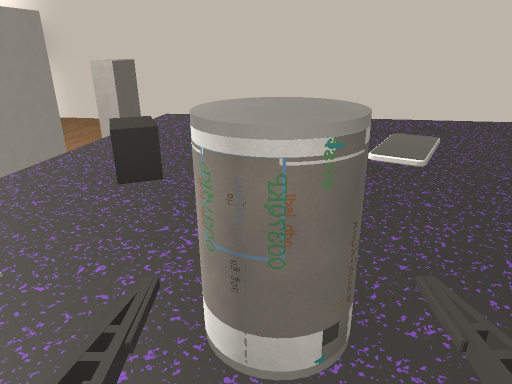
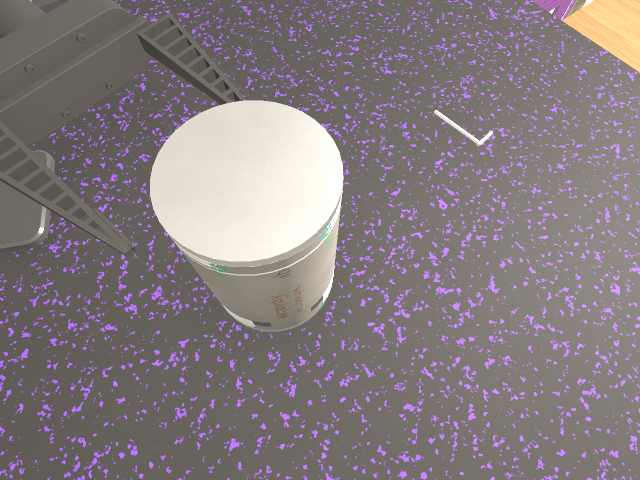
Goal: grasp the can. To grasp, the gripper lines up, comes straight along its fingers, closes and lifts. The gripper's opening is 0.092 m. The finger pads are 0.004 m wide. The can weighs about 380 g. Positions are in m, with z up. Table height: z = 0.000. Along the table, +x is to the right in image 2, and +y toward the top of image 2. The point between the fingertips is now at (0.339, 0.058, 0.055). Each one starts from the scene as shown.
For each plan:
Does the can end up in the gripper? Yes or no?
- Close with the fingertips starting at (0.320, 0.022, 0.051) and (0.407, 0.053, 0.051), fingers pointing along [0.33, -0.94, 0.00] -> Yes
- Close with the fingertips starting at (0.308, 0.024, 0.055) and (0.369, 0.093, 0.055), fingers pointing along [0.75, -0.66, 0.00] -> No
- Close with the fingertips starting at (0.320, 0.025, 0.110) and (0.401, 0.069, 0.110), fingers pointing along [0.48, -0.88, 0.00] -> No
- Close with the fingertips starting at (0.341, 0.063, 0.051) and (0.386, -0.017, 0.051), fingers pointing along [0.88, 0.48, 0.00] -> Yes
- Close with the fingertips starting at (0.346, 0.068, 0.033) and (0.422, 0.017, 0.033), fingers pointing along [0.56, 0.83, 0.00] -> Yes
